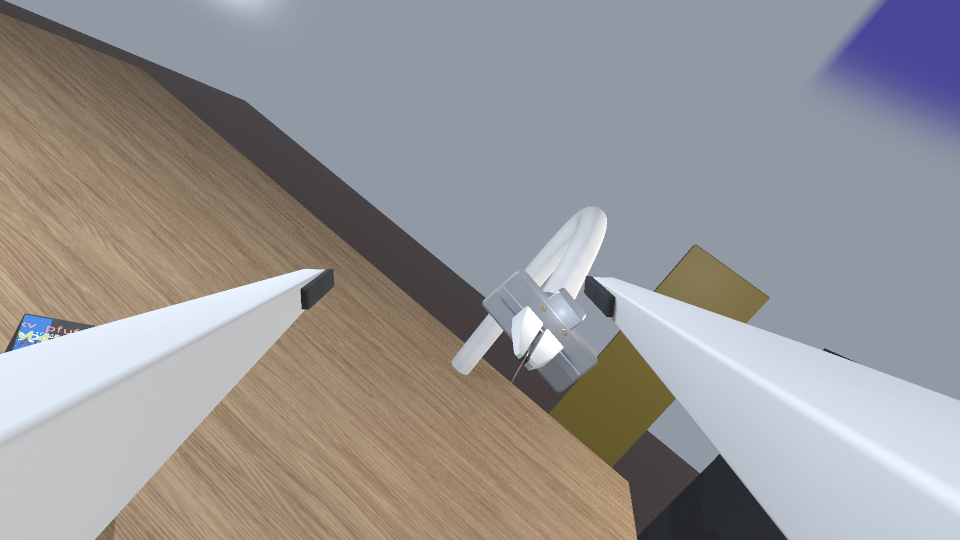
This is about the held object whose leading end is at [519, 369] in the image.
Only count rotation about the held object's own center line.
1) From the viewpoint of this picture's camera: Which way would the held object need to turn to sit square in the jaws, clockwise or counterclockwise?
Clockwise
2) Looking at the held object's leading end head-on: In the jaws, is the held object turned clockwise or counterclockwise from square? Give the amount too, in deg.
19.3° counterclockwise
